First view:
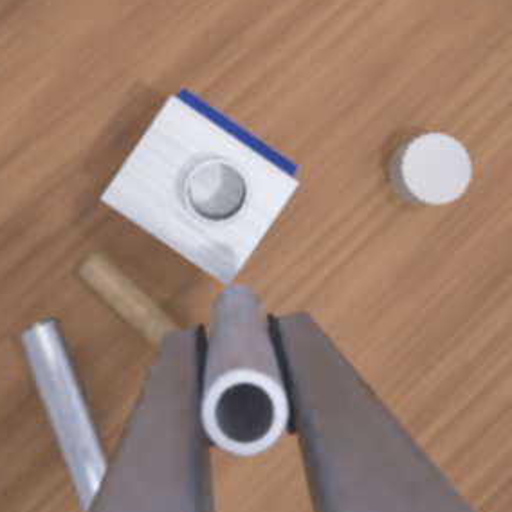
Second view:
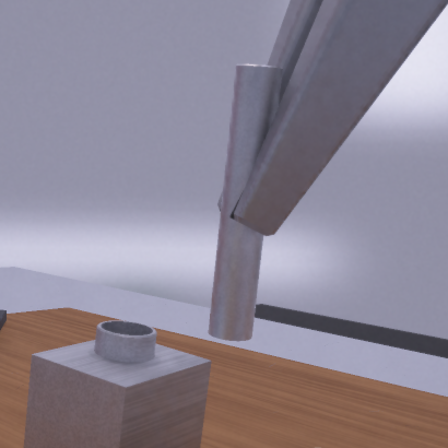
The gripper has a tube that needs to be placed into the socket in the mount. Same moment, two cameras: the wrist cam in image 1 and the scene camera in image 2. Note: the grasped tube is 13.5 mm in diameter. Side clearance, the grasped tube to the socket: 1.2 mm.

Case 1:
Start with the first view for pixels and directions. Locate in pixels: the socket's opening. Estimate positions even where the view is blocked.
(217, 191)

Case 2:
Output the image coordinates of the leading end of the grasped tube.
(237, 309)

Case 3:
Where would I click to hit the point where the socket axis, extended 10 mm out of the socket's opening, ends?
(217, 193)

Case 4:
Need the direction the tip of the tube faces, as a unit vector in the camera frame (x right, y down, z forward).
[0.00, 0.03, 1.00]

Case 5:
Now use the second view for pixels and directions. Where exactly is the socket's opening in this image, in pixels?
(127, 328)

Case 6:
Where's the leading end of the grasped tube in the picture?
(230, 334)

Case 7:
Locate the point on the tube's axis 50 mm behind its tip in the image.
(247, 172)

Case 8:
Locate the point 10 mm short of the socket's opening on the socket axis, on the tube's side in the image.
(130, 296)

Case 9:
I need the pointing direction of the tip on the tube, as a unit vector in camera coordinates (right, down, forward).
[-0.08, 0.97, 0.21]

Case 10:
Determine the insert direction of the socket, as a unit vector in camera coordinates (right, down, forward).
[-0.10, 0.98, 0.19]

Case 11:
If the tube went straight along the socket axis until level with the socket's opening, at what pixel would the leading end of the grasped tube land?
(229, 335)

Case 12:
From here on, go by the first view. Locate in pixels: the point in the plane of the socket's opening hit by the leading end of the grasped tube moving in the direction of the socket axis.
(237, 309)

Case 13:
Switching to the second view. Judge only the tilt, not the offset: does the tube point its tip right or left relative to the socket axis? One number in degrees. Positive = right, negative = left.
1

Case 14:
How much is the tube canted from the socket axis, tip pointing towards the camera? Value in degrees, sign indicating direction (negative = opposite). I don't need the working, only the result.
-1

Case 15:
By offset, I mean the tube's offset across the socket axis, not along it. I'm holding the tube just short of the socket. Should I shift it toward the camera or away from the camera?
I should shift it toward the camera.

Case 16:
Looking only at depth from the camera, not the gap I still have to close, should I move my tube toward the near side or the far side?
Toward the near side.
